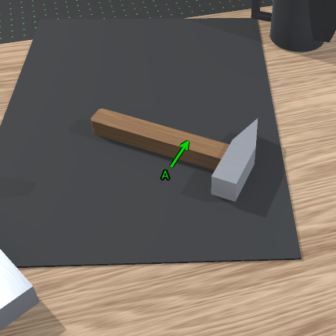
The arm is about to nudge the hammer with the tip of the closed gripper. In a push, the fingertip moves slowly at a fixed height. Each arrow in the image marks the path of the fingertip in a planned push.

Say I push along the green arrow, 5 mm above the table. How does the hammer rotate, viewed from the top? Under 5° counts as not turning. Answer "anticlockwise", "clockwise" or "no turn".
clockwise
